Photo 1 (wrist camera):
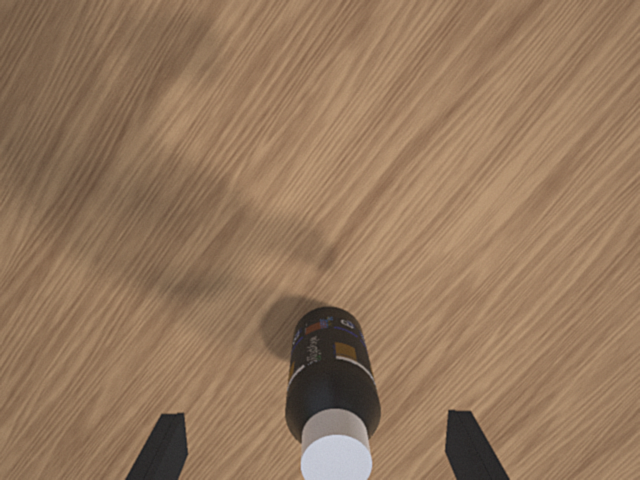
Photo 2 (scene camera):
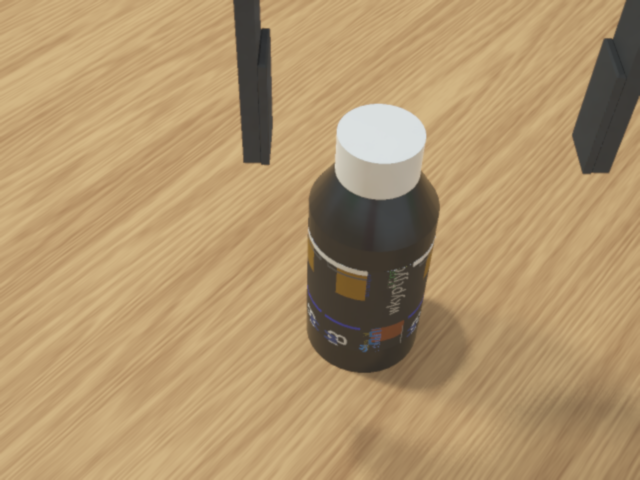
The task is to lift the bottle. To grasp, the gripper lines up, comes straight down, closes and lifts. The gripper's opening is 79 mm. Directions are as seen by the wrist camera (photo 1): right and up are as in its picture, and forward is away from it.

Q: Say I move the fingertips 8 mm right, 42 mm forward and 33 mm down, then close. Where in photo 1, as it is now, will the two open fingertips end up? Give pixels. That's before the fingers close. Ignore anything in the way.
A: (240, 464) and (434, 462)

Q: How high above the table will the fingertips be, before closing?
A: 99 mm

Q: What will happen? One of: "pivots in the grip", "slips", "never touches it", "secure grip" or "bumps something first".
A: secure grip

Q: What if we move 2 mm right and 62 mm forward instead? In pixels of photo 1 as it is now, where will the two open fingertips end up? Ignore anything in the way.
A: (235, 369) and (409, 367)

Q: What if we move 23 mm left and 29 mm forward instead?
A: (151, 396) and (362, 394)

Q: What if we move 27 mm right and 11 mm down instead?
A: (276, 468) and (534, 465)

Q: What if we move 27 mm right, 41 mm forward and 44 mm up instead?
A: (285, 275) and (480, 274)
